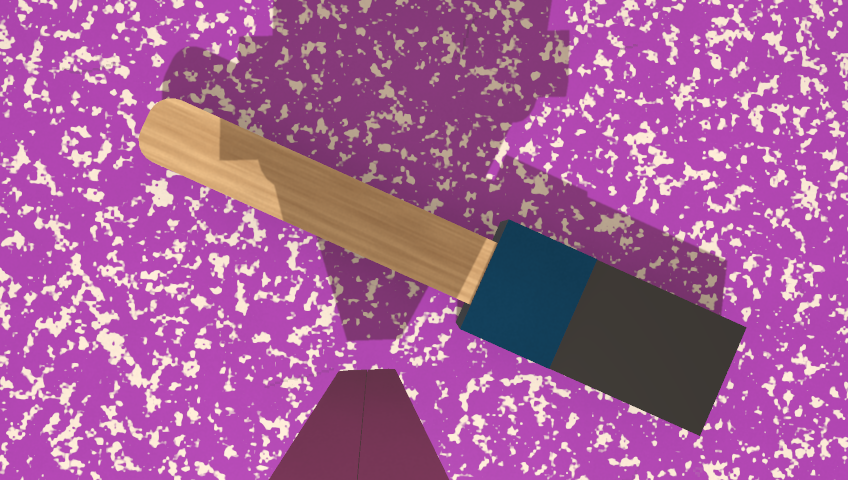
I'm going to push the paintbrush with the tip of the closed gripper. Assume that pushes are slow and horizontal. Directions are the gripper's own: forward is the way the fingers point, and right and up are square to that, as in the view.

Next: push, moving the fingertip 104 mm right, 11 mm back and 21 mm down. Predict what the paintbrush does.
It slides along with almost no turn.

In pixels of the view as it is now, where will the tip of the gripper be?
[748, 450]
